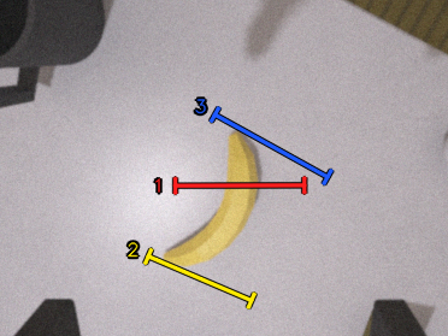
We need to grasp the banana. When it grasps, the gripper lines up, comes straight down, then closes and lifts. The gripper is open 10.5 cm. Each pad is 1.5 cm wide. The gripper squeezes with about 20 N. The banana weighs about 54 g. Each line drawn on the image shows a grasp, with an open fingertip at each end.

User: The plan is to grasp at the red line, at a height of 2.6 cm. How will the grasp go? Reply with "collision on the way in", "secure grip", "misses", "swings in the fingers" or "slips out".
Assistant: misses
